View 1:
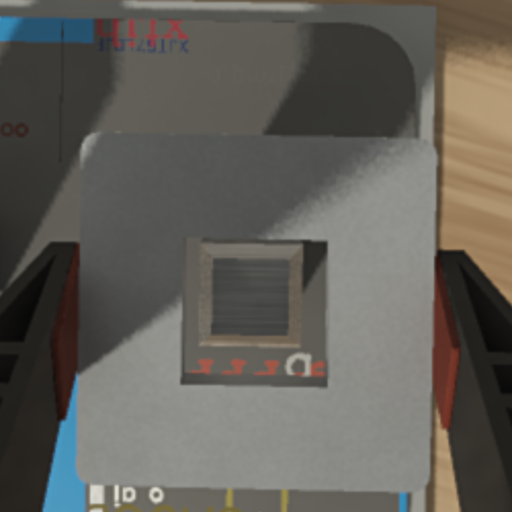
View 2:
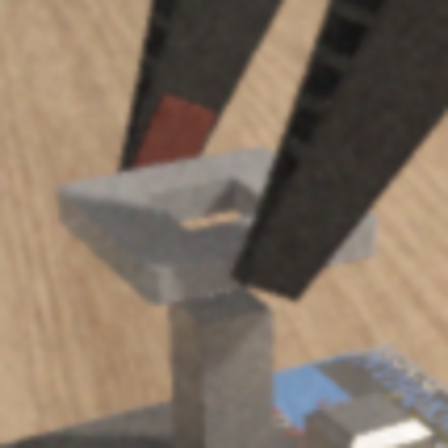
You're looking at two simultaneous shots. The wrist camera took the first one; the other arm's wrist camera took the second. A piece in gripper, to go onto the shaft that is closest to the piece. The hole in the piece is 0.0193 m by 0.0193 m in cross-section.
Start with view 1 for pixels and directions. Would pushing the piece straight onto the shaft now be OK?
Yes. It's lined up and straight, so guide it straight on.
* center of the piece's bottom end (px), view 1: (255, 304)
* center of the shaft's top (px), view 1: (250, 297)
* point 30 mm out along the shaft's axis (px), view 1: (248, 334)
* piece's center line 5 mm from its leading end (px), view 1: (255, 310)
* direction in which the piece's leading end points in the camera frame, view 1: [0.01, -0.02, 1.00]
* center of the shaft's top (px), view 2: (219, 293)
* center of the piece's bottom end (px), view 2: (213, 237)
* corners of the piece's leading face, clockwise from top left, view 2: (55, 219), (262, 178), (381, 255), (152, 308)
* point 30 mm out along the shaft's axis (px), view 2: (216, 146)
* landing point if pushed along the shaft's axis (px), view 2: (214, 292)
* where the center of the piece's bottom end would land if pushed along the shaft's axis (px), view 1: (256, 292)
